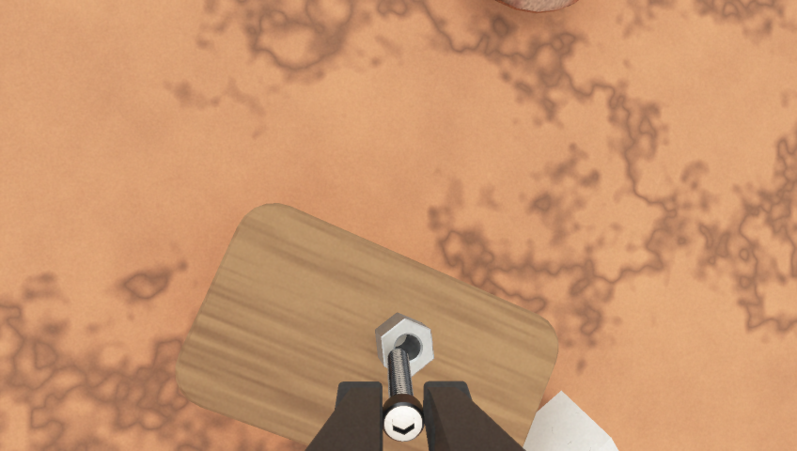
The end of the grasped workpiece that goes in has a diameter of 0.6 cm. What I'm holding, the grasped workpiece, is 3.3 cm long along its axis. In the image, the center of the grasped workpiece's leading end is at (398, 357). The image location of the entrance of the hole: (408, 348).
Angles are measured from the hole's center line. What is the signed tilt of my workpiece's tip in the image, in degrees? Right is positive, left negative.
9°

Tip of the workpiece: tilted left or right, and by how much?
Right by 9°

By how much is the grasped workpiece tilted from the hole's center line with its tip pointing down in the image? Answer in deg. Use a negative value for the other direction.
-11

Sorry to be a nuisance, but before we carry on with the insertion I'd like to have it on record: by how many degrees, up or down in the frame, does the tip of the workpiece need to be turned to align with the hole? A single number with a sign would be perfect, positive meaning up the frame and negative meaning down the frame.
-11°

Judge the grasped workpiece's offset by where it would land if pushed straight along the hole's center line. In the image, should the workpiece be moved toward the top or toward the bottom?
Top
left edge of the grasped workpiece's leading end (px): (387, 357)
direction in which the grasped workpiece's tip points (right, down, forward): [-0.03, -0.18, 0.98]
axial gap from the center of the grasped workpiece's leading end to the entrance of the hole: 2.5 mm
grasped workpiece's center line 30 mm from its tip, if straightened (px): (423, 388)
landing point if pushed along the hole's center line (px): (396, 355)
